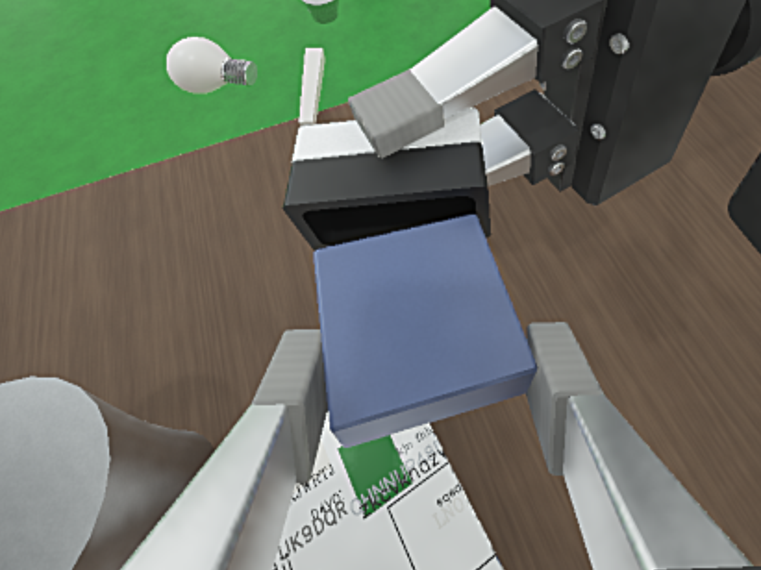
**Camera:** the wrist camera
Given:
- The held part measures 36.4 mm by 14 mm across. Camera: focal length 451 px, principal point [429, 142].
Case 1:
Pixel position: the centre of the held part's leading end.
[398, 246]

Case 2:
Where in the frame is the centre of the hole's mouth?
[392, 222]

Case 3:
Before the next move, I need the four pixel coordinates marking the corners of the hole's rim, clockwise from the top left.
[298, 211], [474, 194], [478, 233], [323, 246]

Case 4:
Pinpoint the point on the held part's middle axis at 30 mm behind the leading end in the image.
[432, 385]

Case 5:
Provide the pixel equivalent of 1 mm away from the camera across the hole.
2.1

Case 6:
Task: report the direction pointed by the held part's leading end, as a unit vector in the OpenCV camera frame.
[-0.25, -0.70, 0.67]

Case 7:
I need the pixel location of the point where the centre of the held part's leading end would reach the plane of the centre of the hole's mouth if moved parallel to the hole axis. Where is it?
[399, 219]

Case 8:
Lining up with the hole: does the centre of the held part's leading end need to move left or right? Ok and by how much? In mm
left, 1.5 mm

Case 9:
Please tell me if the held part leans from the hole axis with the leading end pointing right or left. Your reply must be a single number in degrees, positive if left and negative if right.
13

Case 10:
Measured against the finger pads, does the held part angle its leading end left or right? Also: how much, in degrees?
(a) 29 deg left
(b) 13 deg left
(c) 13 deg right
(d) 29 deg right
b

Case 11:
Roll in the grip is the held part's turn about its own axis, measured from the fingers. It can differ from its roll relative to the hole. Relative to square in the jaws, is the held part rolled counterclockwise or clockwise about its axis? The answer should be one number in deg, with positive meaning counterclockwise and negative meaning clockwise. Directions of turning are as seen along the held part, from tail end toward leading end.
1

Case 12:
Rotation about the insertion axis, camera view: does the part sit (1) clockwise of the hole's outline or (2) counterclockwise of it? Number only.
1

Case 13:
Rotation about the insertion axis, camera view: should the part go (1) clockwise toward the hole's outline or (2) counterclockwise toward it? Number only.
2

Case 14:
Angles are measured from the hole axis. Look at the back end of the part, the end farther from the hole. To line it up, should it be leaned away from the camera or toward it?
Away
